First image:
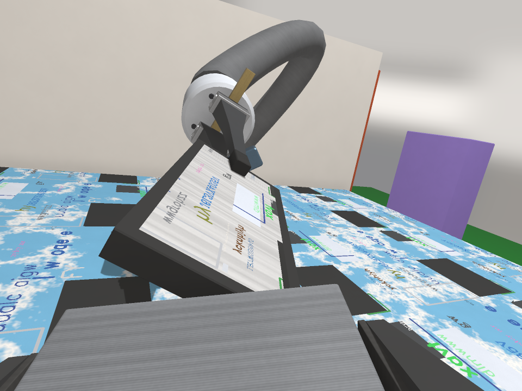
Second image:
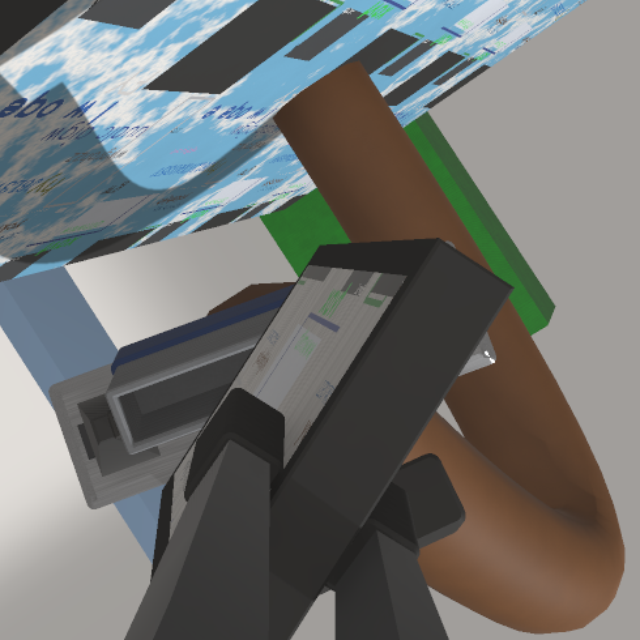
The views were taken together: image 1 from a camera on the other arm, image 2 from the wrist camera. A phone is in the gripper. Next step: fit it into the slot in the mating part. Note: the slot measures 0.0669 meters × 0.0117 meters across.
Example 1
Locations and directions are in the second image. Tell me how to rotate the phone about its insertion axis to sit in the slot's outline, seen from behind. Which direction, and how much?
Clockwise, 37 degrees
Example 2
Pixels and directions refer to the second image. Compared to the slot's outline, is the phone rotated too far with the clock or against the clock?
against
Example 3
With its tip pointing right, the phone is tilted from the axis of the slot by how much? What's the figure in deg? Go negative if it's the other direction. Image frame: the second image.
-1
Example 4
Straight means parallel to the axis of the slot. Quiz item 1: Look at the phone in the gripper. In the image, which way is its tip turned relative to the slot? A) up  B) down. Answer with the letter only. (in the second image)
B
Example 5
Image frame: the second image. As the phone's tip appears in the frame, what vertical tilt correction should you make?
Tip tilted up
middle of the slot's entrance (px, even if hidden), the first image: [208, 317]
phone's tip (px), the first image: [210, 296]
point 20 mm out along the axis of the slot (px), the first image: [212, 270]
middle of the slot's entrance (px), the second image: [259, 371]
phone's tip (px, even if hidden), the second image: [261, 379]
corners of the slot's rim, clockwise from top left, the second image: [116, 398], [385, 299], [402, 346], [134, 444]
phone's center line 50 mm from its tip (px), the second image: [276, 408]
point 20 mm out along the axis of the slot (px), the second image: [262, 390]
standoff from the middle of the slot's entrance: 7.8 mm
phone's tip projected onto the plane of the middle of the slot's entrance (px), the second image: [259, 372]
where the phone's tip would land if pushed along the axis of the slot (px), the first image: [208, 317]
